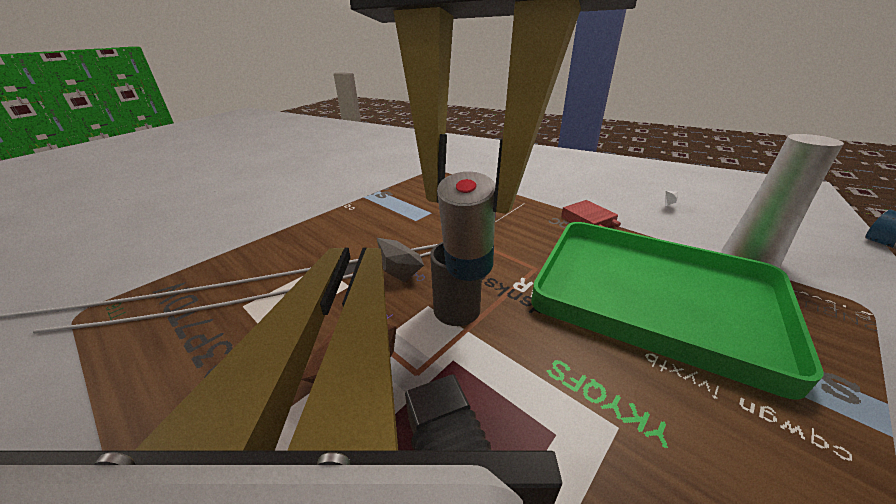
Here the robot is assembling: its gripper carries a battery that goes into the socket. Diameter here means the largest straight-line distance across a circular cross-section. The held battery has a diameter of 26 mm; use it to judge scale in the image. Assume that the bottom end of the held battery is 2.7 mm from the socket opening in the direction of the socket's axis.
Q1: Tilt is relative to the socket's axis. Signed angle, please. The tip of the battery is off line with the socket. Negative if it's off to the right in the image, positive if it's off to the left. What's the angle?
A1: -2.5°
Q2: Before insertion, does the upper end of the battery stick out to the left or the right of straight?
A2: left
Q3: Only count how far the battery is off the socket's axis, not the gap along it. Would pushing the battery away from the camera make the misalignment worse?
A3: No
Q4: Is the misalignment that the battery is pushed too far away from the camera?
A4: No
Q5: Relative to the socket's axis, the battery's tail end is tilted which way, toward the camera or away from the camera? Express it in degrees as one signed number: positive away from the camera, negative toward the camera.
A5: -12.1
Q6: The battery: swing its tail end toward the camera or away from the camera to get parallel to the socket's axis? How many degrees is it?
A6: Away, 12.1°
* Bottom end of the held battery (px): (469, 262)
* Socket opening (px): (456, 252)
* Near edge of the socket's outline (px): (455, 266)
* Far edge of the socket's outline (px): (456, 240)
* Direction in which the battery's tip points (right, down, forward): [0.07, 0.71, 0.70]
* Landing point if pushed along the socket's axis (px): (469, 266)
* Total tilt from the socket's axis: 12.3°
